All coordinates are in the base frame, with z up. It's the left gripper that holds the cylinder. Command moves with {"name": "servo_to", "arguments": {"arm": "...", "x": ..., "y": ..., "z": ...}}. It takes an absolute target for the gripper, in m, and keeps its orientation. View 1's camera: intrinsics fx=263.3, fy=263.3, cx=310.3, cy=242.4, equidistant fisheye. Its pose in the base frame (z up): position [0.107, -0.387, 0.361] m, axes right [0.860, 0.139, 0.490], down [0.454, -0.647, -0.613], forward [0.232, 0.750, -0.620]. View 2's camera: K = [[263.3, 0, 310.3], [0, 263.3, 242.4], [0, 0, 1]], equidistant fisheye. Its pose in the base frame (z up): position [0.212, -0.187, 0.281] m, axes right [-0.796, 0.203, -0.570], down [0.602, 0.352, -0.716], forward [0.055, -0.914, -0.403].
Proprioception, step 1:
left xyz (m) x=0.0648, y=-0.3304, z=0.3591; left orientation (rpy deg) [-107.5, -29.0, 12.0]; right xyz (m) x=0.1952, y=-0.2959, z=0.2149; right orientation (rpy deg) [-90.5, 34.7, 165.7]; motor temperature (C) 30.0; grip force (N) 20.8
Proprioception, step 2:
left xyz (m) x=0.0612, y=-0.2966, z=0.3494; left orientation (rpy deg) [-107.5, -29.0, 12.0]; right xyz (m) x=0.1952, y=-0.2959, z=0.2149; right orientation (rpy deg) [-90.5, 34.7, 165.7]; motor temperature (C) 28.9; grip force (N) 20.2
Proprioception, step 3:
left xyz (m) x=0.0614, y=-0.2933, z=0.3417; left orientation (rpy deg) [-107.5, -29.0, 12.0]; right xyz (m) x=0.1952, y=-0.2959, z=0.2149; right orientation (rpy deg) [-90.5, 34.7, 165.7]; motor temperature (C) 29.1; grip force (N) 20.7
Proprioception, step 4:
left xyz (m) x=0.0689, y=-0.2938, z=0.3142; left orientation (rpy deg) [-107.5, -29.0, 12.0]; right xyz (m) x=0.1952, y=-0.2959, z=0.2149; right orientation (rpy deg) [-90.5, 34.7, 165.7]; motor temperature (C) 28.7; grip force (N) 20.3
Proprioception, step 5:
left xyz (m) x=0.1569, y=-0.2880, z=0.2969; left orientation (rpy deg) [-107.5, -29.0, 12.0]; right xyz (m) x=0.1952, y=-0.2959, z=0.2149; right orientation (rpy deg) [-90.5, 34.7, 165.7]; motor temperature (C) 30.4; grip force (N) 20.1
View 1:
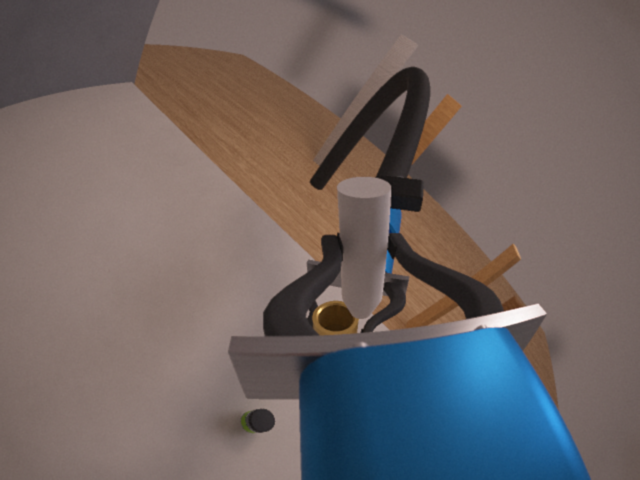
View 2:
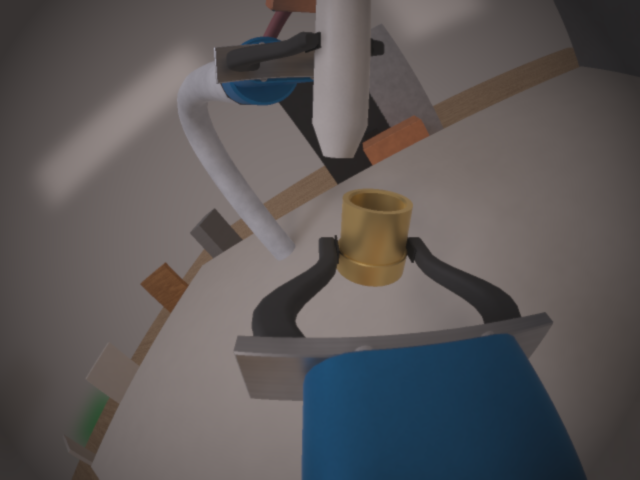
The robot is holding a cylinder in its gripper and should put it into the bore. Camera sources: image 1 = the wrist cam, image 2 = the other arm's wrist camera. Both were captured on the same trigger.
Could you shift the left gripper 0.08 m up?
{"name": "servo_to", "arguments": {"arm": "left", "x": 0.1569, "y": -0.2880, "z": 0.3769}}
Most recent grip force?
20.1 N
